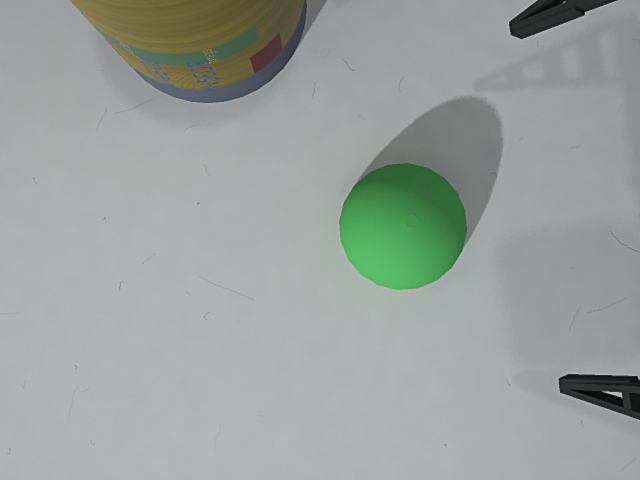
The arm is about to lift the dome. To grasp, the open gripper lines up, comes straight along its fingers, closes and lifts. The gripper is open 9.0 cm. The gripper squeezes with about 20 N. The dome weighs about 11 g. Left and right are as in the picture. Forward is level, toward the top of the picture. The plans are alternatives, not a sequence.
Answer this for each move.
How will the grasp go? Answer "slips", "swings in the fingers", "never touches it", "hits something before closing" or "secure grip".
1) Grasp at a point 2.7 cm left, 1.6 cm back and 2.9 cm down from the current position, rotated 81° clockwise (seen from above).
slips
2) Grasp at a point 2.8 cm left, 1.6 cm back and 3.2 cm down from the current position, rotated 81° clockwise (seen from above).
slips
